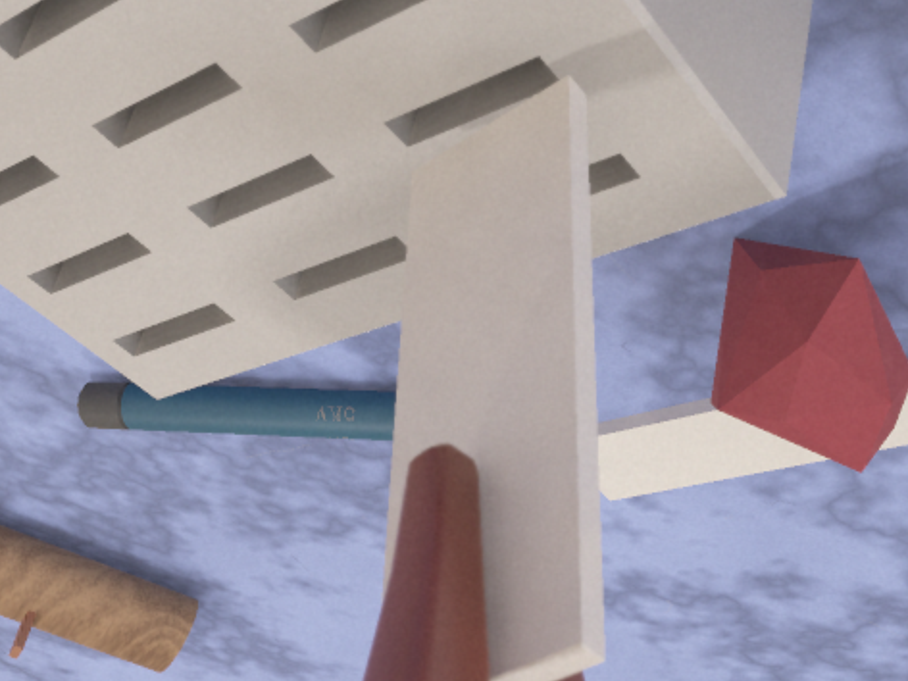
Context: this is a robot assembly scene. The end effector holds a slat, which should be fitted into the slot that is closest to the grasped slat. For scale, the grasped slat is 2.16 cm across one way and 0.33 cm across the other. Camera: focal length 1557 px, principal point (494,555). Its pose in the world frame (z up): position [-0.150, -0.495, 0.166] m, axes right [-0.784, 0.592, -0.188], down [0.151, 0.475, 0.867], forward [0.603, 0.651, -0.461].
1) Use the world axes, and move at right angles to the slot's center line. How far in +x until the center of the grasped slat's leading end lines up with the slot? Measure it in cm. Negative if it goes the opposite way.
0.50
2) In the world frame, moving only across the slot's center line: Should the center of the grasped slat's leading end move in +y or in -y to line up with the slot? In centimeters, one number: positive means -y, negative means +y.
0.05
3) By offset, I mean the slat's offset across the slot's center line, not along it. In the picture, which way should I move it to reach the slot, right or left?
left
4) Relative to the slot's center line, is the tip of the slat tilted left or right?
left
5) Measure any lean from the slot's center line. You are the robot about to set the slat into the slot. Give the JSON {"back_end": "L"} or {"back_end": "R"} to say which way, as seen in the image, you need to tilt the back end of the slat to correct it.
{"back_end": "L"}
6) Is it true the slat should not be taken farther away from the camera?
No
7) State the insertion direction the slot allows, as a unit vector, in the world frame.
[0.00, 0.00, -1.00]
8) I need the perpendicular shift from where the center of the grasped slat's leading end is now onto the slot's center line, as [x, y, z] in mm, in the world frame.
[5.0, -0.5, 0.0]
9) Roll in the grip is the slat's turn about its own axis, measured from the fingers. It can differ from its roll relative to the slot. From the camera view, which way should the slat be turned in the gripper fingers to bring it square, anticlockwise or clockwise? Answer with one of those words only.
anticlockwise
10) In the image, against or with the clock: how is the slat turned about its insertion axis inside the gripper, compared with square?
with the clock
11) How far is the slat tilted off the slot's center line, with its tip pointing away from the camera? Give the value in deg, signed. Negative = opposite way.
11
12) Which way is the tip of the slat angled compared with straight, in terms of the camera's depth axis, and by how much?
Away from the camera, 11°
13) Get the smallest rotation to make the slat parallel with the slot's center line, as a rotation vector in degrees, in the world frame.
[-1, 13, 0]
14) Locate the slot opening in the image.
(470,103)
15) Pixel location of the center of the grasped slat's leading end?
(497,133)
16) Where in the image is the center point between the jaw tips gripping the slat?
(481,484)
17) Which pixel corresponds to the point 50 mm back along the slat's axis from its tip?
(489,482)
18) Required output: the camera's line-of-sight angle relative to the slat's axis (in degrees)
38 degrees
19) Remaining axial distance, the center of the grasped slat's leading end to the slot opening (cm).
0.61 cm
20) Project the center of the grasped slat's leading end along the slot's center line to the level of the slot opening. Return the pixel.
(507,92)
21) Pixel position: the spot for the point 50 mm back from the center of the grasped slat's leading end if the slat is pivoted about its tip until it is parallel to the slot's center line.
(398,522)
